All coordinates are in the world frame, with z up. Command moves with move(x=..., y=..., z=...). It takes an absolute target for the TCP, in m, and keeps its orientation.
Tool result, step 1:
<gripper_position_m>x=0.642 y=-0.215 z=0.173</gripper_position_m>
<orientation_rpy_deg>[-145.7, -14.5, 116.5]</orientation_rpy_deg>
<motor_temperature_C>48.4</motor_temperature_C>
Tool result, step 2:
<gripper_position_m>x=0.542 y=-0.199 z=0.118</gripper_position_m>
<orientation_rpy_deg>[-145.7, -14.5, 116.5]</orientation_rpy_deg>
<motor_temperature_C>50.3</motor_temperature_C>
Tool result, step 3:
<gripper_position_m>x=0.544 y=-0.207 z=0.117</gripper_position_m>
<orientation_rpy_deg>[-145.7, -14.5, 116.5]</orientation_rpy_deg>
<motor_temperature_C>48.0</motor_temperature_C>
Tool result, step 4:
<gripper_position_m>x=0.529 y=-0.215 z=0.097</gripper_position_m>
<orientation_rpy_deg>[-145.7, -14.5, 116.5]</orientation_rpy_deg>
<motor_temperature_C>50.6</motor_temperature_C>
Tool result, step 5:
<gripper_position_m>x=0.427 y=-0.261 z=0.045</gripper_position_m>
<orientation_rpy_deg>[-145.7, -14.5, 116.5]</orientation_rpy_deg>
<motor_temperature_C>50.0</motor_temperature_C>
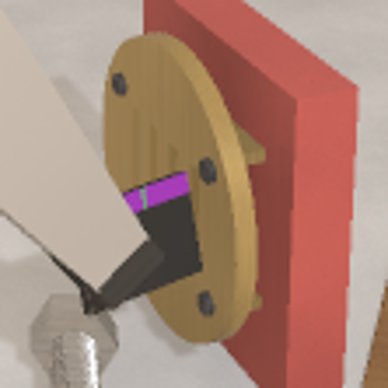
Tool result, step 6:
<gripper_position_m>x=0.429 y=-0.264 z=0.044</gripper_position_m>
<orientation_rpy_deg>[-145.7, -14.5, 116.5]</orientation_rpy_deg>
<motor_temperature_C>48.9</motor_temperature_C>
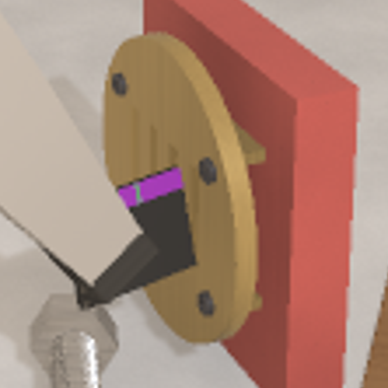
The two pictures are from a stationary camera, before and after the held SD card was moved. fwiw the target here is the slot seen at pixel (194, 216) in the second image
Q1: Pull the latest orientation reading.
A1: [-145.7, -14.5, 116.5]
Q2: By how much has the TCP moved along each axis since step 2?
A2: x=-0.113 y=-0.065 z=-0.074
